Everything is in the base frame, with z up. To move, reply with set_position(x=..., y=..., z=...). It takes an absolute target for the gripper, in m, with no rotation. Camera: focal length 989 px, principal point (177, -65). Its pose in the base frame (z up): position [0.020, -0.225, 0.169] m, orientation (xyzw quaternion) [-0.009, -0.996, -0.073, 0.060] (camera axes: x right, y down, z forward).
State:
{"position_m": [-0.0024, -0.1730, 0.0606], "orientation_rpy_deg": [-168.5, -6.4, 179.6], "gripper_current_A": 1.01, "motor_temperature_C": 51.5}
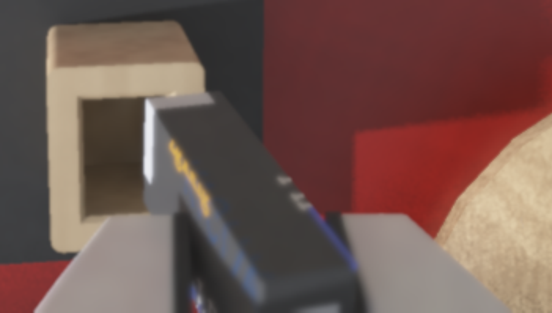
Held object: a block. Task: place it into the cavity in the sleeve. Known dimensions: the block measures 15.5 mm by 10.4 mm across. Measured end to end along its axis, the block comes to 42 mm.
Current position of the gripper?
[-0.0024, -0.1730, 0.0606]

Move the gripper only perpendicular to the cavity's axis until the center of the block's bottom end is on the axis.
set_position(x=0.0048, y=-0.1700, z=0.0606)
